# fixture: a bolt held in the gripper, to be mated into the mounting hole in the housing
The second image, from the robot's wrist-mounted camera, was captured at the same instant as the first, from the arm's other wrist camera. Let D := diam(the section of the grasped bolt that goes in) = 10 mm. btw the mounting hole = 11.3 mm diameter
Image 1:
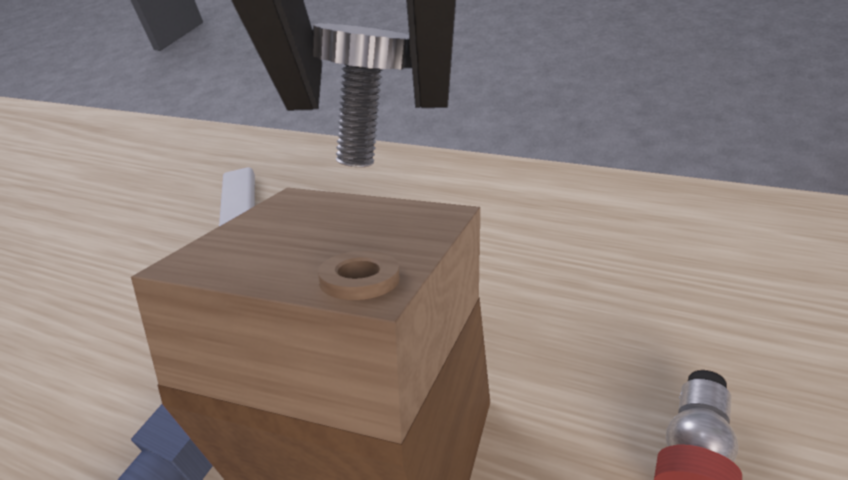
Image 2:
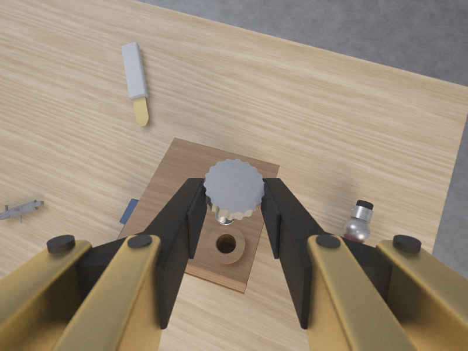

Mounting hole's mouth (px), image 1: (358, 267)
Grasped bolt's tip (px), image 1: (354, 162)
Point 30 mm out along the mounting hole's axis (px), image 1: (350, 157)
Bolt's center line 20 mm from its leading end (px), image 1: (361, 81)
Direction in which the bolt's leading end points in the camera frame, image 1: [-0.13, 0.91, 0.40]
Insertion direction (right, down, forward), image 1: [0.02, 0.91, 0.40]
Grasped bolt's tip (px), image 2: (225, 215)
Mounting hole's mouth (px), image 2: (226, 243)
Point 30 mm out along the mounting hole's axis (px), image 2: (224, 224)
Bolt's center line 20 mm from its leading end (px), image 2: (231, 197)
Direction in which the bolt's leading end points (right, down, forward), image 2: [-0.15, 0.51, 0.85]
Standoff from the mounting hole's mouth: 27 mm
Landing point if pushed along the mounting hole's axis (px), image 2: (226, 233)
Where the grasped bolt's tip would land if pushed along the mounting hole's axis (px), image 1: (361, 258)

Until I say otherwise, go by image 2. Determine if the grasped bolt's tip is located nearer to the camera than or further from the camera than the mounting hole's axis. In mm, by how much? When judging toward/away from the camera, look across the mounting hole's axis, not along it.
6 mm further

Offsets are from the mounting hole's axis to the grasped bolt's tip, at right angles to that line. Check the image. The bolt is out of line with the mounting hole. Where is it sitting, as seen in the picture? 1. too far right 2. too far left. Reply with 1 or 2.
1

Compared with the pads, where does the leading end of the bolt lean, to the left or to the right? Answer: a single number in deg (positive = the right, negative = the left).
-8
